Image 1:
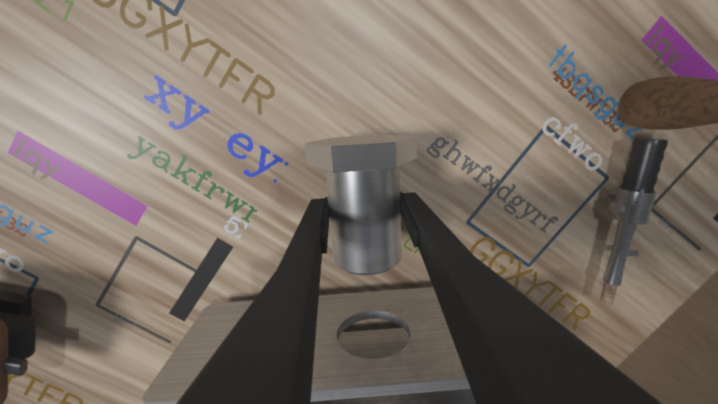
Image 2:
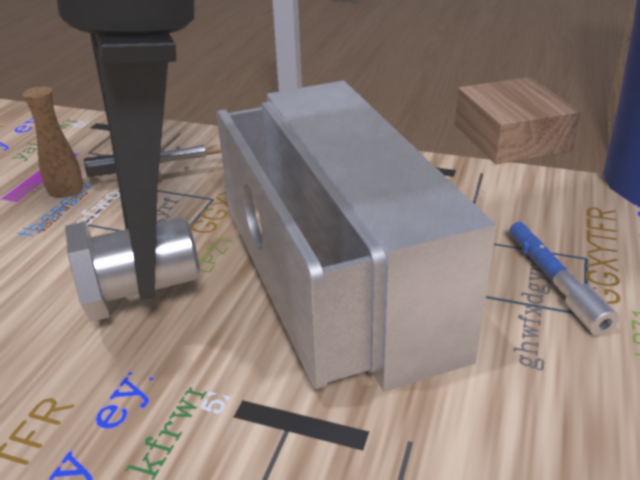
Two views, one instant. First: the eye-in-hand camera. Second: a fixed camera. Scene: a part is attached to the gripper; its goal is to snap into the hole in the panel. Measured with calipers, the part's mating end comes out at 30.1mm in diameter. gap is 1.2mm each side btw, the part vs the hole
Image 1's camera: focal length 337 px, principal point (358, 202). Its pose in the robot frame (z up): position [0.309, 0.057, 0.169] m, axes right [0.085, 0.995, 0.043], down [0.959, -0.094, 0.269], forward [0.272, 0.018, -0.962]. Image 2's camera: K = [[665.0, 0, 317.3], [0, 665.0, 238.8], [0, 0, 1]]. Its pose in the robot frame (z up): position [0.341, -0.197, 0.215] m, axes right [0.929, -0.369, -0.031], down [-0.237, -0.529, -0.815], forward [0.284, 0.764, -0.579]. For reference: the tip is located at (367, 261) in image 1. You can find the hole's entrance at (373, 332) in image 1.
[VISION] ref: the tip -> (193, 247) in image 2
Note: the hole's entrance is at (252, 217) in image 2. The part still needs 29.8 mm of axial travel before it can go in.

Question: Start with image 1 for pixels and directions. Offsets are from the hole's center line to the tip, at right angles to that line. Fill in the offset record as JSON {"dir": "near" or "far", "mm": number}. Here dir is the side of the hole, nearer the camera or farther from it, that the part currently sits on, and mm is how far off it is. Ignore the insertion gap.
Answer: {"dir": "far", "mm": 9.1}
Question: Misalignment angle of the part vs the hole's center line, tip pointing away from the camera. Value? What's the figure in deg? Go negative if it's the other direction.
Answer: 0
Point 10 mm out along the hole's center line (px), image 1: (372, 312)
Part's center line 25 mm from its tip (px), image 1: (364, 206)
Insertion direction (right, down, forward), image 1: [0.06, 0.96, 0.27]
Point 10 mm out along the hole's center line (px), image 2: (232, 221)
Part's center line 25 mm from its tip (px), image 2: (140, 259)
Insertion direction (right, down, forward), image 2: [0.94, -0.22, 0.26]
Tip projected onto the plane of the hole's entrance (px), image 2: (254, 233)
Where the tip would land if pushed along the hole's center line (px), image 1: (370, 319)
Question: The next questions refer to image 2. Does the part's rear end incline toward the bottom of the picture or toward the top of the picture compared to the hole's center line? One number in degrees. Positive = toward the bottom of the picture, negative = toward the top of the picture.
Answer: 0
